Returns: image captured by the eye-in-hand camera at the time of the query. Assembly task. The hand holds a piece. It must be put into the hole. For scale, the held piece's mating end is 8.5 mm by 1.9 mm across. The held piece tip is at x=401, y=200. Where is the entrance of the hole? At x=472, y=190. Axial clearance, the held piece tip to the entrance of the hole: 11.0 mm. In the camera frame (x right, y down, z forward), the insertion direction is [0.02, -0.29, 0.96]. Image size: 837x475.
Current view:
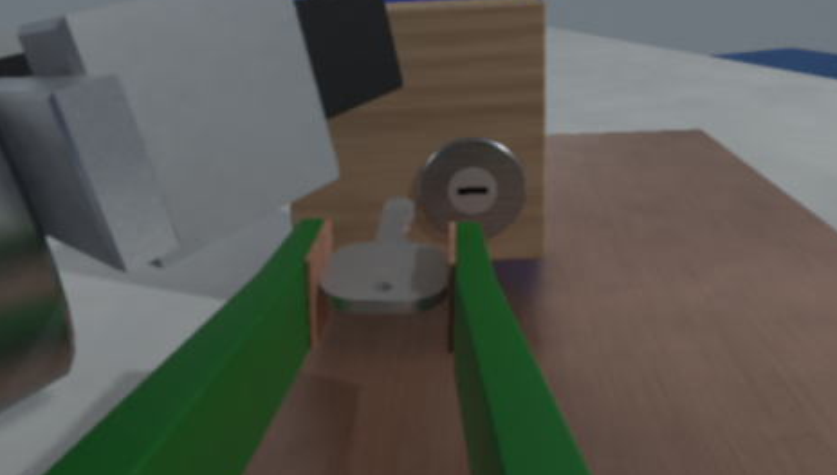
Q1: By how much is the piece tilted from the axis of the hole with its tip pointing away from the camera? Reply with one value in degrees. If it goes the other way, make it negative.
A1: -0.5

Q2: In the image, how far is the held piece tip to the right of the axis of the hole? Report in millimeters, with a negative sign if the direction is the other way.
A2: -20

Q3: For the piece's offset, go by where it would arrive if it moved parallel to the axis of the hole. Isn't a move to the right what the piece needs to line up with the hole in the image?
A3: Yes

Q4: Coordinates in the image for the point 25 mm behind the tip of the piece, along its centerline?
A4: x=393, y=238

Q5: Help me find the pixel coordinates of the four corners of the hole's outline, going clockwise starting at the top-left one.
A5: x=457, y=187, x=487, y=186, x=487, y=193, x=457, y=194

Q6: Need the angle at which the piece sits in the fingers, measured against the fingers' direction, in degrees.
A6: 1.0

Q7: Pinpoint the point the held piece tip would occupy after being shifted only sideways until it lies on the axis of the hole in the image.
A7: x=473, y=204

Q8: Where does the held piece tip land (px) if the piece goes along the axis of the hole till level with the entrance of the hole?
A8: x=404, y=187
